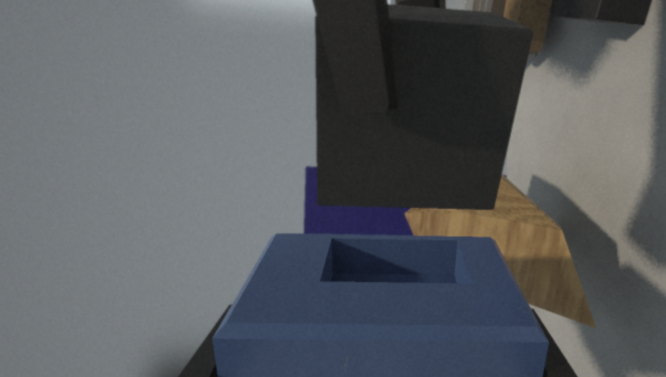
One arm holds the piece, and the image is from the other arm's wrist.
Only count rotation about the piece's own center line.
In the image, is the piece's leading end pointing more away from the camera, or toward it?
away
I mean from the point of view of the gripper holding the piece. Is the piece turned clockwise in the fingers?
no
